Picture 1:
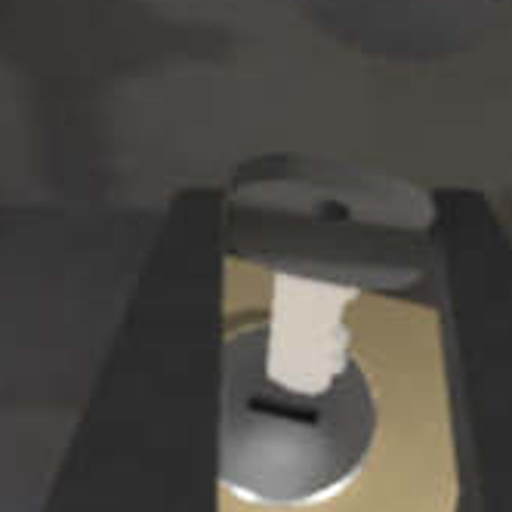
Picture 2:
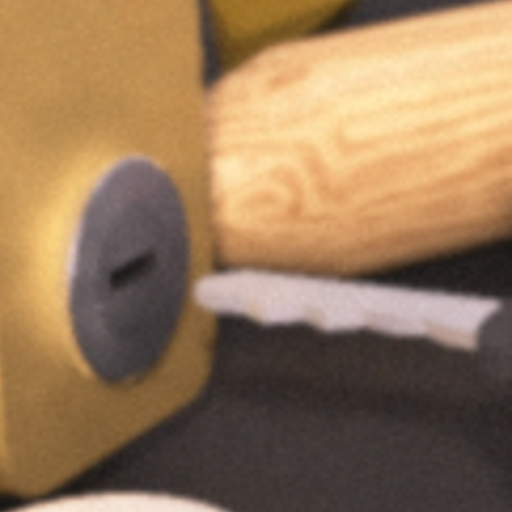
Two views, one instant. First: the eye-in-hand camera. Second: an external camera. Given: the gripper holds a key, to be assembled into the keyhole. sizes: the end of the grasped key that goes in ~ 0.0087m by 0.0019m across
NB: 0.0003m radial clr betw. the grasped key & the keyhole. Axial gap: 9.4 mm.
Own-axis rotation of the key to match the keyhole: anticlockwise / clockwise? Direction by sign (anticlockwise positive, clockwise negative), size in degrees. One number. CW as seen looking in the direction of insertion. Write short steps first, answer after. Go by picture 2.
Across its leading end, its midline runs from [201, 281] to [202, 298]
Matched to the keyhole, that would run from [201, 281] to [201, 298]
So it's rolled about 2° anticlockwise
So: -2
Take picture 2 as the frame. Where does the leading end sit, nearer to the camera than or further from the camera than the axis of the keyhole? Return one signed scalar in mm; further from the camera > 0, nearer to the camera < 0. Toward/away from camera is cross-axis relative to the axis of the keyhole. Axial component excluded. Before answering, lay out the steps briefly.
Picture 2: leading end at [201, 289], keyhole at [133, 270]
Picture 1: leading end at [303, 384], keyhole at [283, 409]
Let g be the gap along the axis, d the offset away from picture 2's camera, and s the offset downward in picture 2
s ≈ 1.1 mm
In picture 2 it looks 7.4 mm out along the axis: 0.85 g + 0.52 d = 7.4
In picture 1 it looks 1.7 mm across the axis (right is positive): -0.94 d + 0.35 s = 1.7
Solving: g = 9.6 mm, d = -1.4 mm
So: -1.4
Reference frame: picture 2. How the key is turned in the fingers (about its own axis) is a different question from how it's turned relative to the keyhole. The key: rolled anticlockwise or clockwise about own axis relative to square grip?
clockwise
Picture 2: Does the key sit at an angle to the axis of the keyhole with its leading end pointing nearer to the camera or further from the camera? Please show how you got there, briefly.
If it were straight, the key would be seen about 60° from end-on
It's seen about 63° from end-on
Its tail end leans 63 - 60 = 3° further from the camera, so its leading end points nearer to the camera
So: nearer
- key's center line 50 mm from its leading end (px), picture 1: [334, 184]
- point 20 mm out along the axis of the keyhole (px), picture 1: [297, 355]
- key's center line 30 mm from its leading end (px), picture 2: [467, 323]
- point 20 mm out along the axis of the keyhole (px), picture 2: [297, 291]
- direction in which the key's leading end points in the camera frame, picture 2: [-0.87, -0.15, 0.47]
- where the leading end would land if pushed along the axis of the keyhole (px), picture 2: [125, 280]
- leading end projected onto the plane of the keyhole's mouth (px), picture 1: [296, 408]
